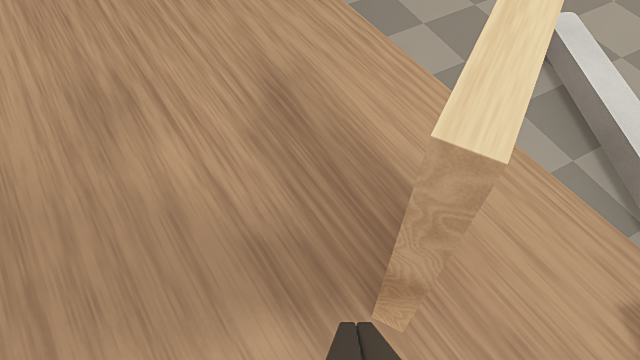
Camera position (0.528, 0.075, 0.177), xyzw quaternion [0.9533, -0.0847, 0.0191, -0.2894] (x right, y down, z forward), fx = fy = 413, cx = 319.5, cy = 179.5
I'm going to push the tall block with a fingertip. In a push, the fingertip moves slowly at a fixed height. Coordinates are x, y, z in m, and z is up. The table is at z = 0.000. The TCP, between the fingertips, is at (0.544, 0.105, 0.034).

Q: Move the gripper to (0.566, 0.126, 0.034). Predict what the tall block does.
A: It slides along with almost no turn.
